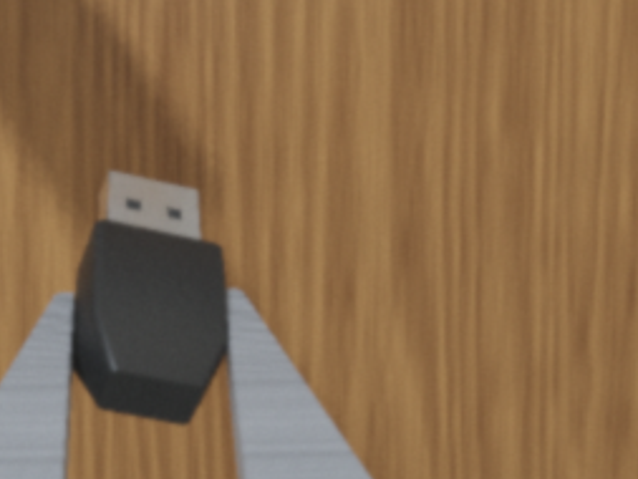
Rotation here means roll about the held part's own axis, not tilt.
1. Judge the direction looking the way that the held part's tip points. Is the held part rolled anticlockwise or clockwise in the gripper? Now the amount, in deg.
17° clockwise
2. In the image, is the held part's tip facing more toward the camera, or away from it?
away
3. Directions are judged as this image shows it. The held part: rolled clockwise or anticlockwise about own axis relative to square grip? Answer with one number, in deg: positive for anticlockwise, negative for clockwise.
-17
